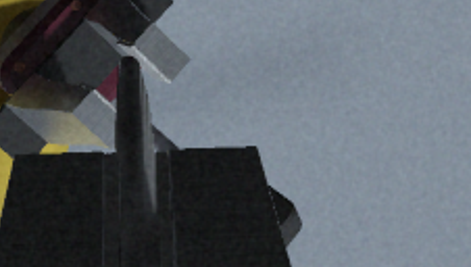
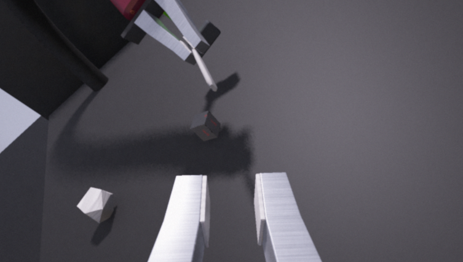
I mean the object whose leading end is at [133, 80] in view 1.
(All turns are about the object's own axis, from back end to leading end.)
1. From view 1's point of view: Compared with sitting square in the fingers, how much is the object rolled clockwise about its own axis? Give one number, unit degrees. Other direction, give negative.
-13
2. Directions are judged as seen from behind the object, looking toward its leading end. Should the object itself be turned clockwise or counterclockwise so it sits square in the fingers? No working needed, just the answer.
Clockwise
